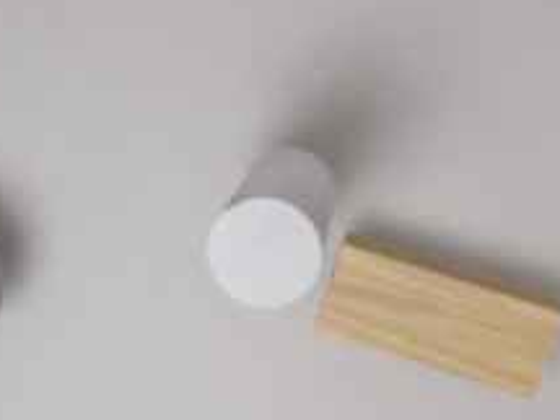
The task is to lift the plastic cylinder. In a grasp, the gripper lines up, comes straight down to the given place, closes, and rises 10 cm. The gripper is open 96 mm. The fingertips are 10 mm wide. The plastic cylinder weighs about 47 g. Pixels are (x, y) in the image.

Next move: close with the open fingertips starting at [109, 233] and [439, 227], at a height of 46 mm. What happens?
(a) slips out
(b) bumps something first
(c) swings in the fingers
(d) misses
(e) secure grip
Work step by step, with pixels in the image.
Way in: clear.
The fingers overlap it by 26 mm from their tips.
Width at the pads: 30 mm
Once gripped, the pads press on it head-on.
Weight: about 47 g
Center of mass: [278, 220], 1 mm horizontally from the middle of where it's gripped
The pads can hold that.
Answer: e
